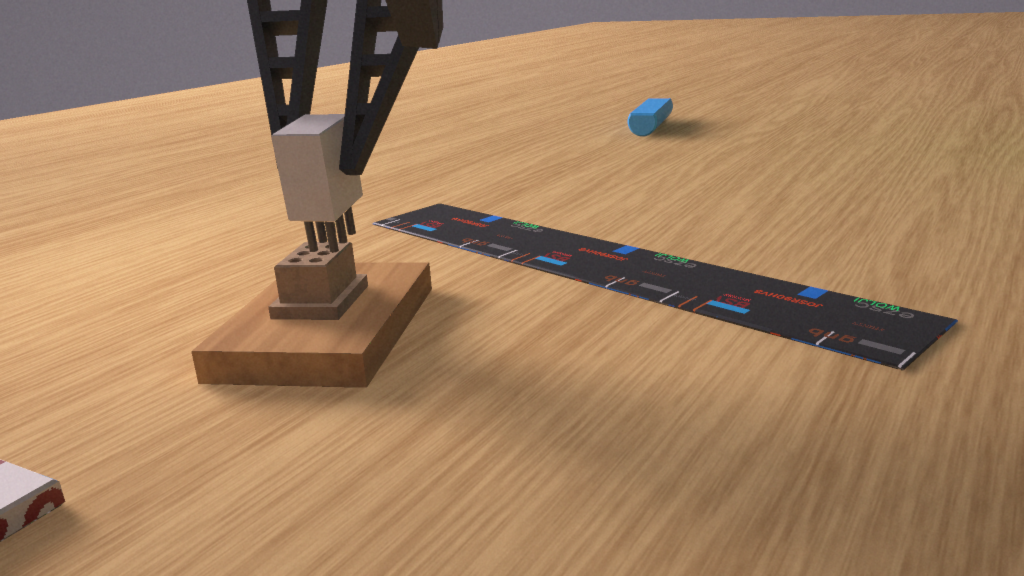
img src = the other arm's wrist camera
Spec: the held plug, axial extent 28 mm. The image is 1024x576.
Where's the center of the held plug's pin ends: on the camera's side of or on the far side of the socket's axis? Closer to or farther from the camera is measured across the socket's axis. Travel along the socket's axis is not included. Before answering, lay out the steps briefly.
Leading end at x=333, y=241, socket at x=314, y=253
Gap along the axis ≈ 2.9 mm
Pushed straight in, it lands at x=334, y=253
Its miss has a component of 3.2 px towards the camera
Scale that way ≈ 1.26 px/mm
Offset = 3.2 / 1.26 = 2.5 mm
Answer: Camera's side

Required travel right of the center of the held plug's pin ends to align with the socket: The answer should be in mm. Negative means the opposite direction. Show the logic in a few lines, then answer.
Leading end at x=333, y=241, socket at x=314, y=253
Gap along the axis ≈ 2.9 mm
Pushed straight in, it lands at x=334, y=253
Its miss has a component of 20.5 px right
Scale that way ≈ 4.35 px/mm
Offset = 20.5 / 4.35 = 4.7 mm
Answer: -4.7

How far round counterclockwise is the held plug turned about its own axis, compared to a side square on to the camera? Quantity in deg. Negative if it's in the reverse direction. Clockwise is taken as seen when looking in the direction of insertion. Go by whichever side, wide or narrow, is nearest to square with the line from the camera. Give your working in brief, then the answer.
Across its leading end, its midline runs from x=320, y=241 to x=346, y=242
Square to the camera, that would run from x=319, y=244 to x=347, y=239
So it's rolled about 28° clockwise
Answer: -28

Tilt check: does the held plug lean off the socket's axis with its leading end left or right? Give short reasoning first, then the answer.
Leading end at x=333, y=241
20 mm back along its center line: x=318, y=159
If it were straight, that would be at x=321, y=156
The difference has a component of 3.7 px left
At about 4.58 px/mm, that's 3.7 / 4.58 = 0.8 mm
Its top leans asin(0.8 / 20) = 2° that way, so its leading end points right
Answer: Right

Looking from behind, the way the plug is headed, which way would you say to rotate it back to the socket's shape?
Counterclockwise.

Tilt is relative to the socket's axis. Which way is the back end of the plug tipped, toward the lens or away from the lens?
Toward the lens

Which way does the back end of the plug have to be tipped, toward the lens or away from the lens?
Away from the lens
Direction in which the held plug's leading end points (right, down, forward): [0.07, 0.89, 0.45]
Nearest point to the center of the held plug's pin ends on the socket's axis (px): x=312, y=241
